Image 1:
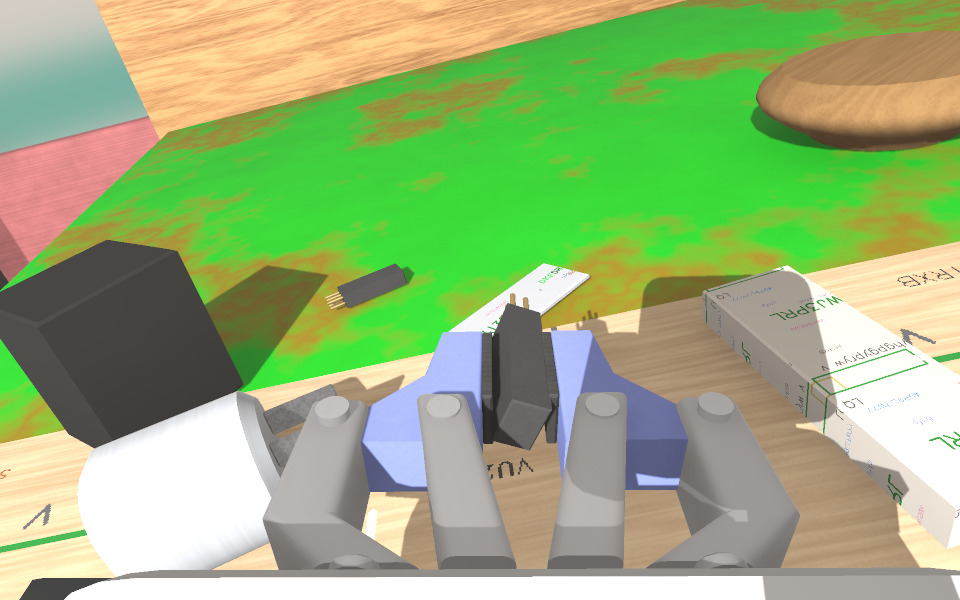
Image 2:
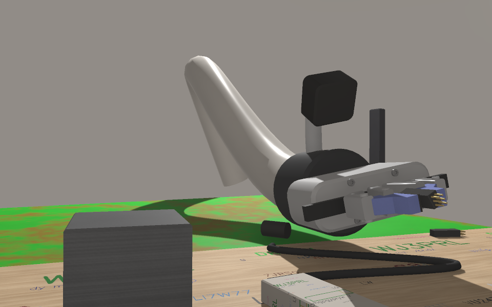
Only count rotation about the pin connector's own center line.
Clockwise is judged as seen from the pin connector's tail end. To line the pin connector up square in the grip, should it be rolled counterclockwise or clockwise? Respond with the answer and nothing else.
Counterclockwise
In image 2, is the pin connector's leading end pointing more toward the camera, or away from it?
Toward
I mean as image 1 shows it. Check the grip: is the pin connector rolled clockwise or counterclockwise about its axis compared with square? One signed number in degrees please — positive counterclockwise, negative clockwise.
-20.6
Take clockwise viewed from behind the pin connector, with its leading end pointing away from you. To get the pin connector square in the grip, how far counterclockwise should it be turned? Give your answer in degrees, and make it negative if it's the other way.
20.6
